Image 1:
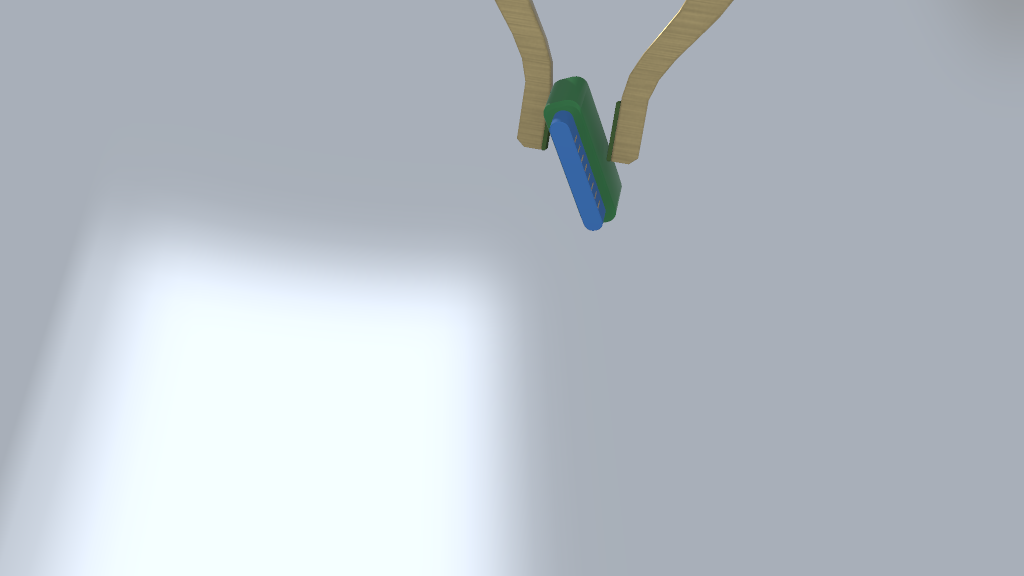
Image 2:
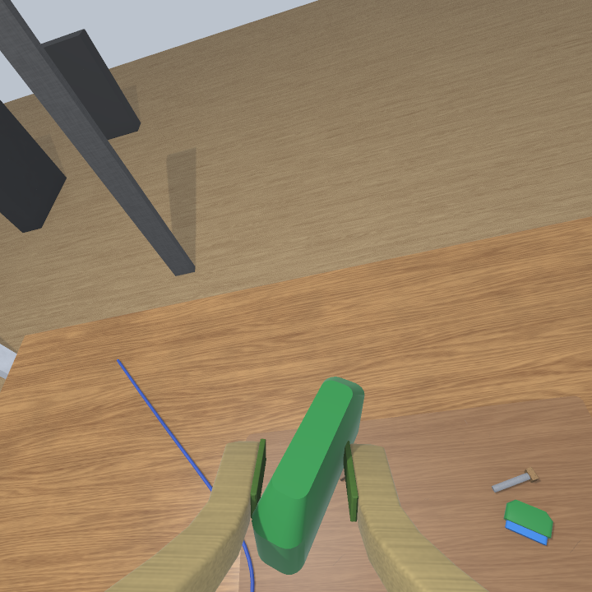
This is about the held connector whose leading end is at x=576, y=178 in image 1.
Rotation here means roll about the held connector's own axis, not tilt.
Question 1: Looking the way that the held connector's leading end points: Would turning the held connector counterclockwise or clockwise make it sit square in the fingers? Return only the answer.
Counterclockwise

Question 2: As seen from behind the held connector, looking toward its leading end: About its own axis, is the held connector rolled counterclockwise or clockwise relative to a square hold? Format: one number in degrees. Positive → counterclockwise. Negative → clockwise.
-24

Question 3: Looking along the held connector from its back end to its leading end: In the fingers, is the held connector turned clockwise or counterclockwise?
Clockwise
